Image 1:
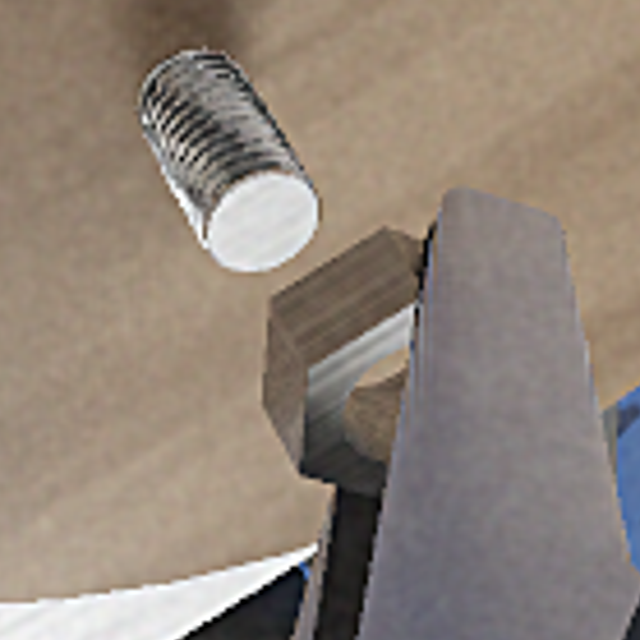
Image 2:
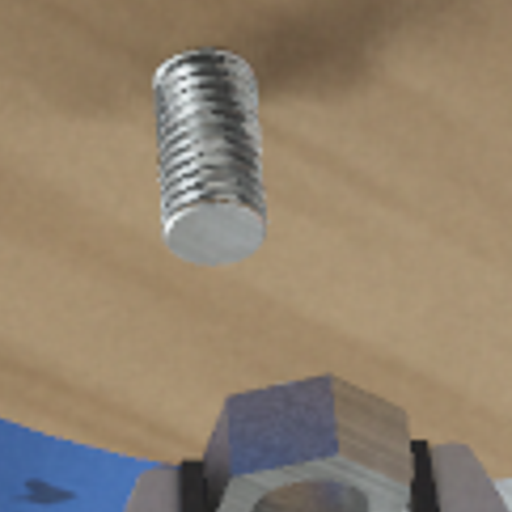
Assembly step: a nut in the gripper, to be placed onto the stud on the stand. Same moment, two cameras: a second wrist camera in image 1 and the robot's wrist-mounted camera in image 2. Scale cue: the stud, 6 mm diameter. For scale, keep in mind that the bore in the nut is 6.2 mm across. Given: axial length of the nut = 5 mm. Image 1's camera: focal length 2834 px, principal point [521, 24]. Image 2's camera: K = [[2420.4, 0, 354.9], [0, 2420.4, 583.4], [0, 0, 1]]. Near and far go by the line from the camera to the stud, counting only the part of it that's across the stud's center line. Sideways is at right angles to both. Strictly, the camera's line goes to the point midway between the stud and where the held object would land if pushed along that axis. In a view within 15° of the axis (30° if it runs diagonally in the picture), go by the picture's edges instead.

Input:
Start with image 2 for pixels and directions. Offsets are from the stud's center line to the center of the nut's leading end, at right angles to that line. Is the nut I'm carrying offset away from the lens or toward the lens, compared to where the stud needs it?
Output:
It's offset toward the lens.

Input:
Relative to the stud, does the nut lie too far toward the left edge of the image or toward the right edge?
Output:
It lies too far toward the right edge.
